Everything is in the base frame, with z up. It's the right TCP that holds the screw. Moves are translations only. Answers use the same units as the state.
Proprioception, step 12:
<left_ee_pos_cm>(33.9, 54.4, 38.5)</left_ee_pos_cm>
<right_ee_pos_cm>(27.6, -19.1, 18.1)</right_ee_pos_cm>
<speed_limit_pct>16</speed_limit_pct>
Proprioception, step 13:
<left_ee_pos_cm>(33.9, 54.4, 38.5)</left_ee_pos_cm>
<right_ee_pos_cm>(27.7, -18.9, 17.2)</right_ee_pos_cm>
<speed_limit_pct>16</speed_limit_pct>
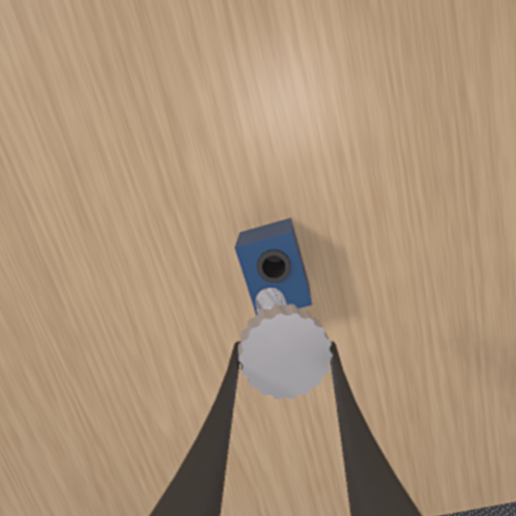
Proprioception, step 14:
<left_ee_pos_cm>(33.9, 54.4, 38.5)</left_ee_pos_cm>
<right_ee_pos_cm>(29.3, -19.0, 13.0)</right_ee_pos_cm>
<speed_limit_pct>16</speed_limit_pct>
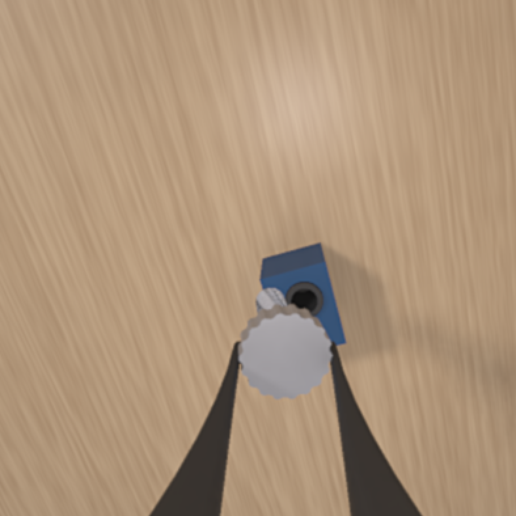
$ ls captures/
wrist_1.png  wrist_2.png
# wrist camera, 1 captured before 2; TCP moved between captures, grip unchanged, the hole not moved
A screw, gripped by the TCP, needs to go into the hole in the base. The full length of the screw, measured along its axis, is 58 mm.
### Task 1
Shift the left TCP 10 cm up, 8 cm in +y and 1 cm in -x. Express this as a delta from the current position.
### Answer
(-1.0, 8.0, 10.0)
